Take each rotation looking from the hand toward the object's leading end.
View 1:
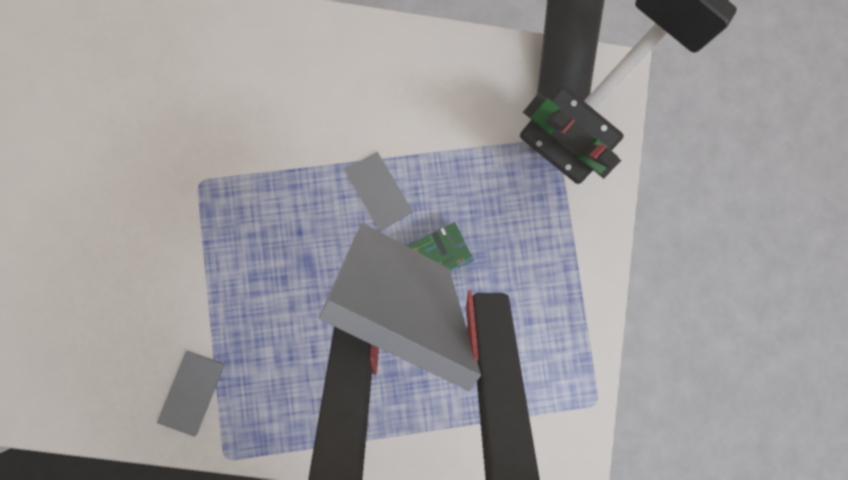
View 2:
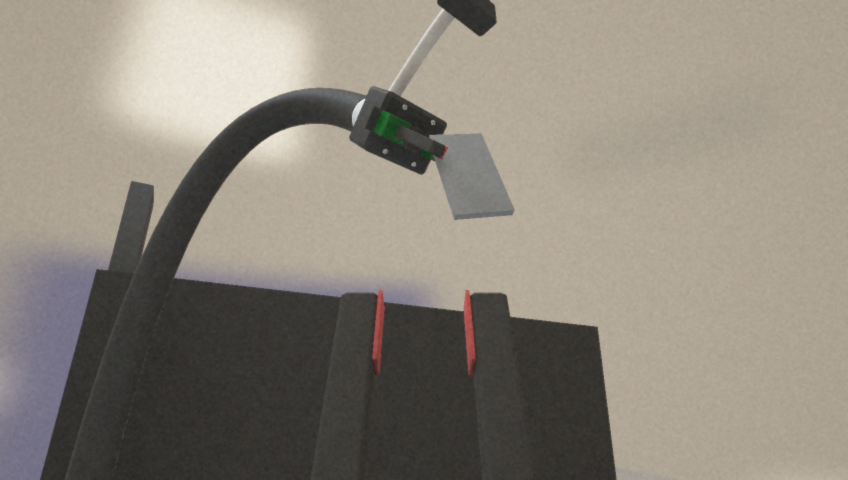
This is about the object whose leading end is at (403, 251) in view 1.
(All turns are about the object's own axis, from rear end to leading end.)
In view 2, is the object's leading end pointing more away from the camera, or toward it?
Toward

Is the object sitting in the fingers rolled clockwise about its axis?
Yes
